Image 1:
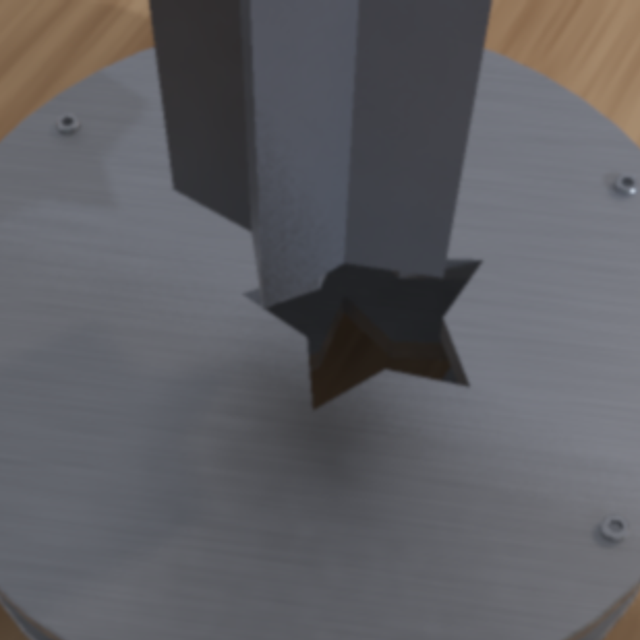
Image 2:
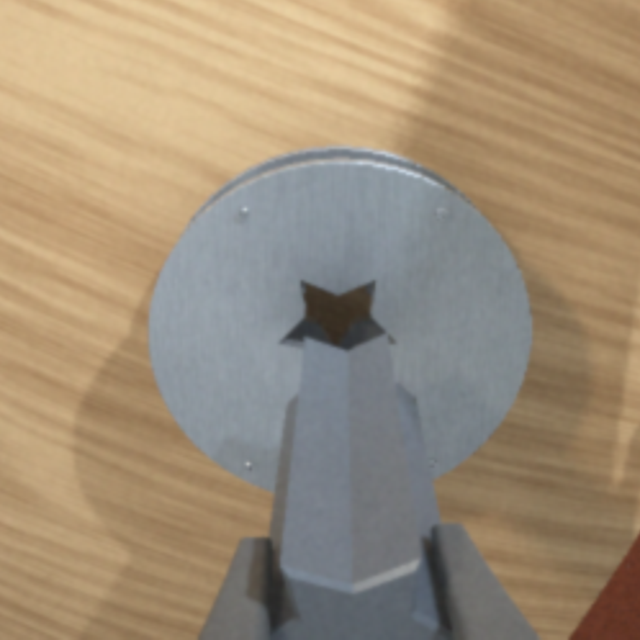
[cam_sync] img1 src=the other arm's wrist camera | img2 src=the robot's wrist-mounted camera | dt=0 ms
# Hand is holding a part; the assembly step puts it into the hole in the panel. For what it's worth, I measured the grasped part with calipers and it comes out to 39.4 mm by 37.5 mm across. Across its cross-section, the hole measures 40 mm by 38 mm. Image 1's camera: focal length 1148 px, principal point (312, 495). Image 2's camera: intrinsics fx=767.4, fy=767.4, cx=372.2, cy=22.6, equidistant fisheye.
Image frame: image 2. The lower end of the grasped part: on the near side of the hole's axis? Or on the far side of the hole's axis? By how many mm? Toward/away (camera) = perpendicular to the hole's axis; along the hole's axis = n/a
Far side, 7.6 mm
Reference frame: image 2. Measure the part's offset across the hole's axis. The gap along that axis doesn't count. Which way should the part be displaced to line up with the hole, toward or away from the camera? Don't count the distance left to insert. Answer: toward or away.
toward
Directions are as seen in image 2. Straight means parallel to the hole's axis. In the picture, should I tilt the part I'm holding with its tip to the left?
Yes
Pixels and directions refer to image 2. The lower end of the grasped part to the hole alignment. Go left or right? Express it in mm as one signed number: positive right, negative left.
-2.0
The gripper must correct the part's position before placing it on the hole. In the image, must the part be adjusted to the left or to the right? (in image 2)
To the left
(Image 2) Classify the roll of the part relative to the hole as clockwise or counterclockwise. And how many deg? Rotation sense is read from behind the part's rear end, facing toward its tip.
Counterclockwise, 4°
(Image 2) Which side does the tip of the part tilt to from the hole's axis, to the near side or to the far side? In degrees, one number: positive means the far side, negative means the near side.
1
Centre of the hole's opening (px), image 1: (371, 309)
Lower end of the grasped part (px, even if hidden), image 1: (323, 205)
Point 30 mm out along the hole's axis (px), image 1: (380, 180)
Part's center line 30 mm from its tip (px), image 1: (328, 24)
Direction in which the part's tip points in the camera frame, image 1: [-0.01, 0.48, 0.88]
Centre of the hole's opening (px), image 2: (338, 326)
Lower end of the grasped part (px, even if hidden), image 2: (349, 382)
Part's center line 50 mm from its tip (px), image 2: (352, 470)
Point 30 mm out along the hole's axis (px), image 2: (341, 366)
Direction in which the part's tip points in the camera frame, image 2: [-0.04, 0.00, 1.00]
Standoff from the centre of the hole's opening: 26.6 mm
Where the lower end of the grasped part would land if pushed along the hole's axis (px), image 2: (346, 346)
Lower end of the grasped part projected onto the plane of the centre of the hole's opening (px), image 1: (322, 317)
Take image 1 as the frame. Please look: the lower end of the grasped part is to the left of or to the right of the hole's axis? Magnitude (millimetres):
Left, 7.7 mm
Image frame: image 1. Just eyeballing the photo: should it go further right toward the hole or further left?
It should go further right.
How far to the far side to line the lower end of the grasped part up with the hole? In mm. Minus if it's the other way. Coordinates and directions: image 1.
1.9
